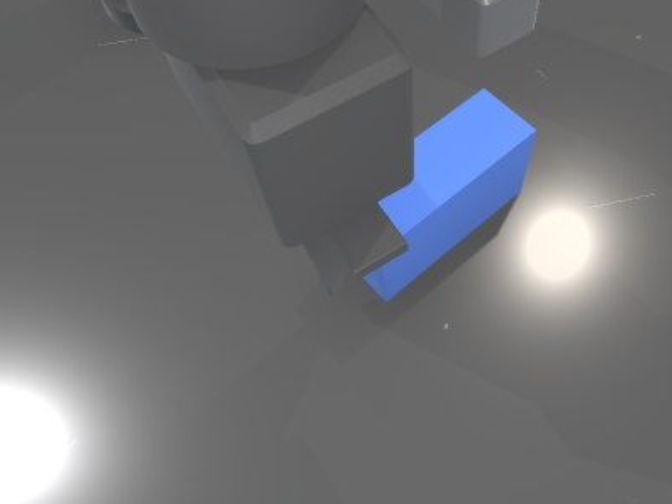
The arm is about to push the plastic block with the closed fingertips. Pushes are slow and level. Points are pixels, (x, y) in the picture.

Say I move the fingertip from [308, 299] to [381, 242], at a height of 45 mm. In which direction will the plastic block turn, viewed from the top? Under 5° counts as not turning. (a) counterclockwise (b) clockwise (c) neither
c
